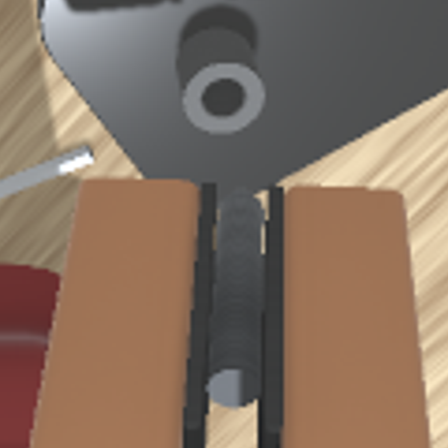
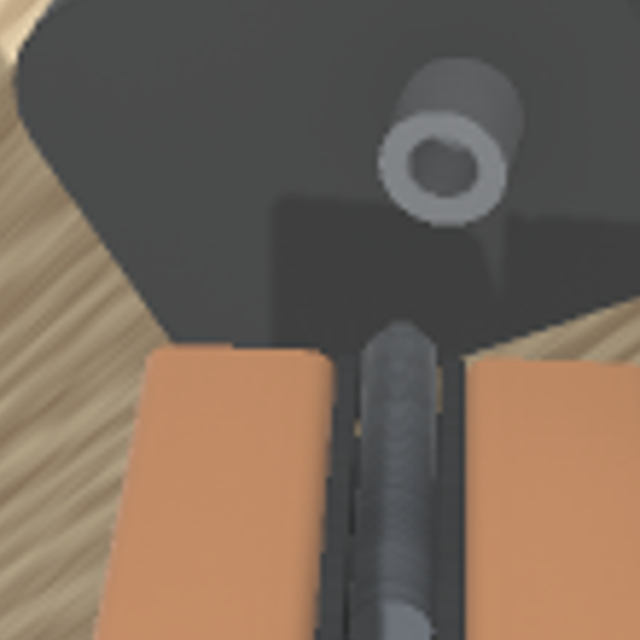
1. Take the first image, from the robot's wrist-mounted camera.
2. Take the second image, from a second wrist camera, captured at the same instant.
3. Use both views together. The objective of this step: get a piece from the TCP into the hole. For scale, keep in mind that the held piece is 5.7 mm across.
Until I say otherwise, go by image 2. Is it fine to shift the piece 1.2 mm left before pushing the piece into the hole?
Not yet. Tilt the piece's rear end 9° left and 3° away from the camera, pivoting on its tip. Then make that move, and guide it straight in.
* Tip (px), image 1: (241, 194)
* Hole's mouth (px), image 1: (224, 98)
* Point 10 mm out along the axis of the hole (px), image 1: (234, 138)
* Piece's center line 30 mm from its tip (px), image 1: (235, 357)
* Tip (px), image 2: (401, 332)
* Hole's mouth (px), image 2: (442, 169)
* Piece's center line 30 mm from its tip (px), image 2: (391, 583)
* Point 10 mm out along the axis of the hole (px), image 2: (420, 231)
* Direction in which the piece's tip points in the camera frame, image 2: [0.02, -0.65, 0.76]
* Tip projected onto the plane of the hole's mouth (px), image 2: (454, 176)
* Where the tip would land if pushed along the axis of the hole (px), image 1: (216, 95)
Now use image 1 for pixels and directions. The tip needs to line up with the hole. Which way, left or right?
Right
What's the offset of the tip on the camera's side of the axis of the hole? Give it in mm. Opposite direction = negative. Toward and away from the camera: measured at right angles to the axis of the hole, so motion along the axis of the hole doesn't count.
0.8
